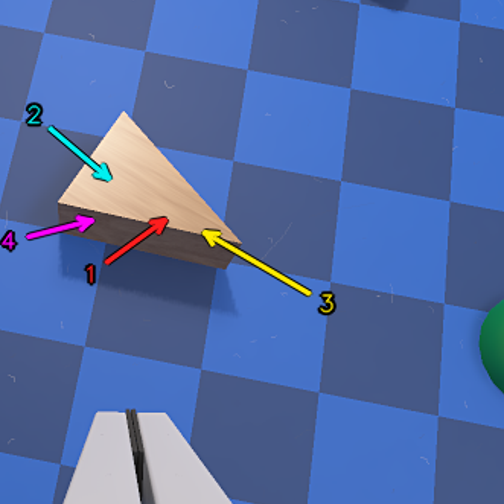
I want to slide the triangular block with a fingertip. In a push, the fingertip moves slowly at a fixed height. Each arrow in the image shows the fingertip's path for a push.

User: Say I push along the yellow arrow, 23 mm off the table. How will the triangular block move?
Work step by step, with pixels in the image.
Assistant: The push goes from (308, 293) to (205, 232).
In the image, it goes mostly left.
The center of mass is at (137, 200). Projected to the push's height, it's at (138, 194).
The push's line passes through the center of mass.
Pushing left, through the center of mass, slides it with almost no turn.
Answer: It slides along with almost no turn.
